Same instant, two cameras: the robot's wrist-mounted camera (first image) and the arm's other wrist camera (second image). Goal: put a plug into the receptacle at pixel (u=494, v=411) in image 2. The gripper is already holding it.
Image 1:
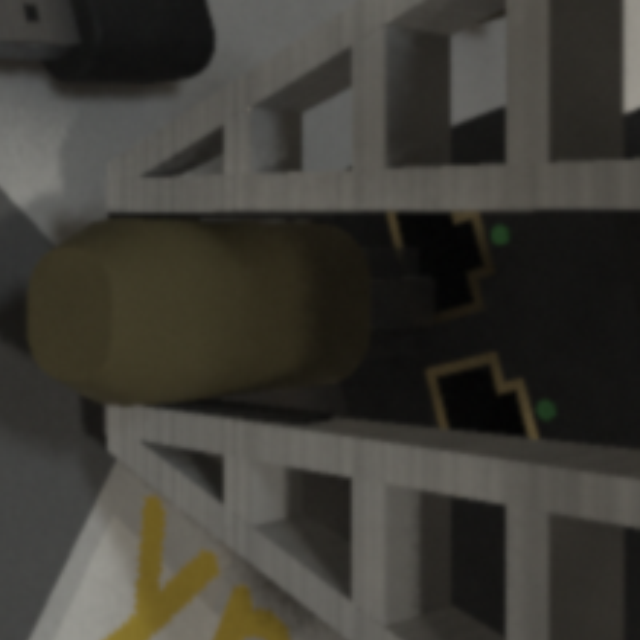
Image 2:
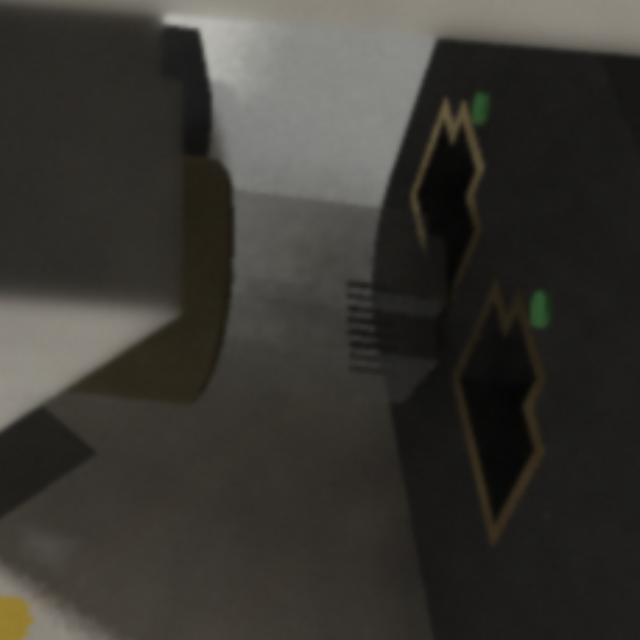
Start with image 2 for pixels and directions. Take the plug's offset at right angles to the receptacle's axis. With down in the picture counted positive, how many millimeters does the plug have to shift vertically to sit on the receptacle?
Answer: 6 mm

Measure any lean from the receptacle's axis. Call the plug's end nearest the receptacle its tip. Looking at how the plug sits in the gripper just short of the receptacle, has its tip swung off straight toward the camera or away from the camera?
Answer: Its tip has swung 2° away from the camera.

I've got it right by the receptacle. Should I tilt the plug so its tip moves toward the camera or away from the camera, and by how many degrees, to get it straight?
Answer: Tip toward the camera, 2°

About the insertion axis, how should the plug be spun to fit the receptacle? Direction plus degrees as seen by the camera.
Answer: CCW 16°

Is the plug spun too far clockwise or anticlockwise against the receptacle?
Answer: clockwise

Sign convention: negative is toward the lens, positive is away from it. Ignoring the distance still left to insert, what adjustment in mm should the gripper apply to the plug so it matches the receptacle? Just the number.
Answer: -15

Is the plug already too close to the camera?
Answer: No

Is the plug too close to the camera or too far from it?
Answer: Too far

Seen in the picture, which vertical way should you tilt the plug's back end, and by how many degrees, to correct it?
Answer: Down, 2°

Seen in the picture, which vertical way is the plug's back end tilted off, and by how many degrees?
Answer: Up, 2°
